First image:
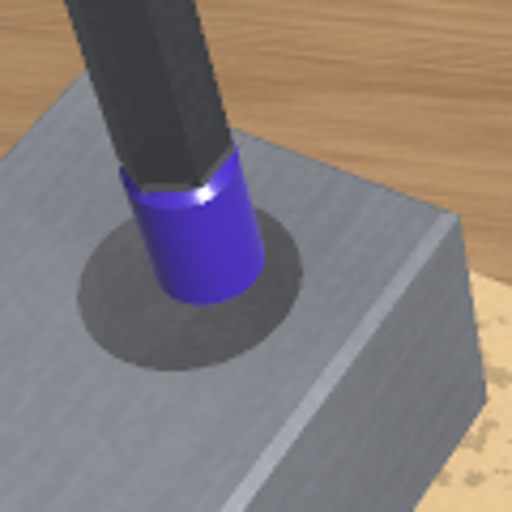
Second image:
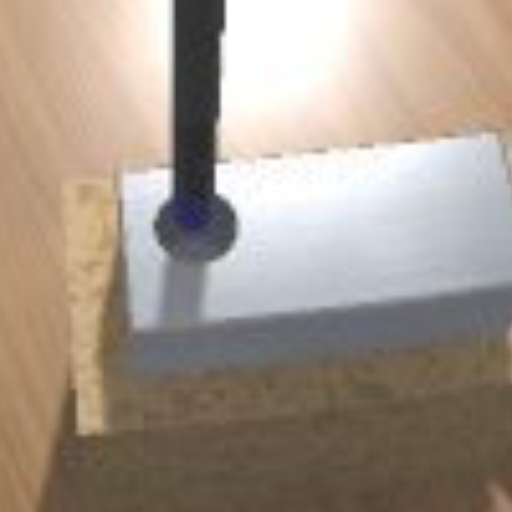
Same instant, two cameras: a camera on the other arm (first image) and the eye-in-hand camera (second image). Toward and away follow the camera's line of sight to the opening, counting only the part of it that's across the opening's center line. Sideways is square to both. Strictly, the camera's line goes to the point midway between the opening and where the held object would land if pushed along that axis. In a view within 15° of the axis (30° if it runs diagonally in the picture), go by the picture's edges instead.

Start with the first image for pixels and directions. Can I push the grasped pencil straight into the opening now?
Yes. It's lined up and straight, so slide it straight in.
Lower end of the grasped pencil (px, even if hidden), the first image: x=212, y=270
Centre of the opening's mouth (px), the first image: x=190, y=281
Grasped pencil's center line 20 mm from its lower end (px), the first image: x=145, y=53
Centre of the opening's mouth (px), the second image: x=196, y=226
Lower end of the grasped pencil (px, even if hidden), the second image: x=192, y=214
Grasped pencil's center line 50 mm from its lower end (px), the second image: x=197, y=55
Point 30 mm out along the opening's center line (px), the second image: x=199, y=140
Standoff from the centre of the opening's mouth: 1.3 mm
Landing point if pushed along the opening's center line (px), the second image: x=192, y=218
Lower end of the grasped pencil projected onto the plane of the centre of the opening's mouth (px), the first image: x=216, y=283

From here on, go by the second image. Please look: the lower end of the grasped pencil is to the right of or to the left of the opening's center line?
Left

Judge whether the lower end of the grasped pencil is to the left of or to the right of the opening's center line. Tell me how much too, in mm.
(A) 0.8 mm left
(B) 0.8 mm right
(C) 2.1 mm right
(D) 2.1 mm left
A

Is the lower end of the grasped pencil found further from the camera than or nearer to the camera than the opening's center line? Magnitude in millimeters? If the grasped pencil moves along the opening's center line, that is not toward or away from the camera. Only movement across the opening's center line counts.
Further, 1.5 mm

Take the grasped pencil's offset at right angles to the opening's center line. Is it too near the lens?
No
